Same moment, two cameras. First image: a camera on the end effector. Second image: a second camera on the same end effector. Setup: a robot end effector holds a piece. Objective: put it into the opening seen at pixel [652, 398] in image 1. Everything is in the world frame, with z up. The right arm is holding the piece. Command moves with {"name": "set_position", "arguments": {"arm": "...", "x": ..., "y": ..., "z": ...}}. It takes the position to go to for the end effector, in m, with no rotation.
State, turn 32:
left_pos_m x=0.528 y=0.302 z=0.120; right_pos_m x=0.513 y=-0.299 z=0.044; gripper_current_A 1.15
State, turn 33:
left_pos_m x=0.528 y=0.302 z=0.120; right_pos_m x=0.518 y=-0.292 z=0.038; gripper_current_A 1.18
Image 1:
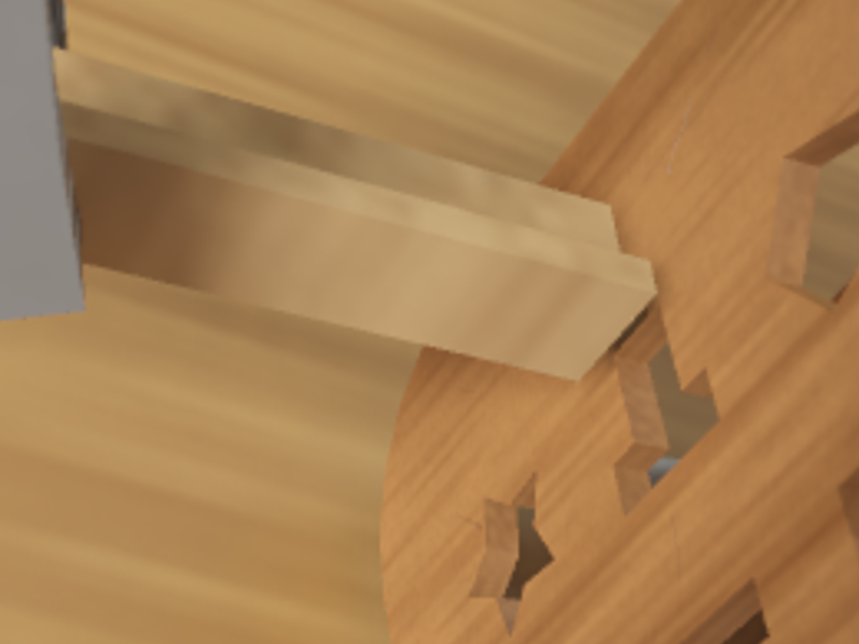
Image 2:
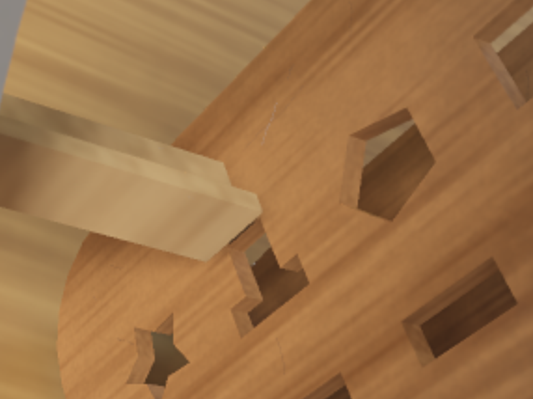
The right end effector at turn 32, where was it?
x=0.513 y=-0.299 z=0.044
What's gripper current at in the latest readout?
1.18 A
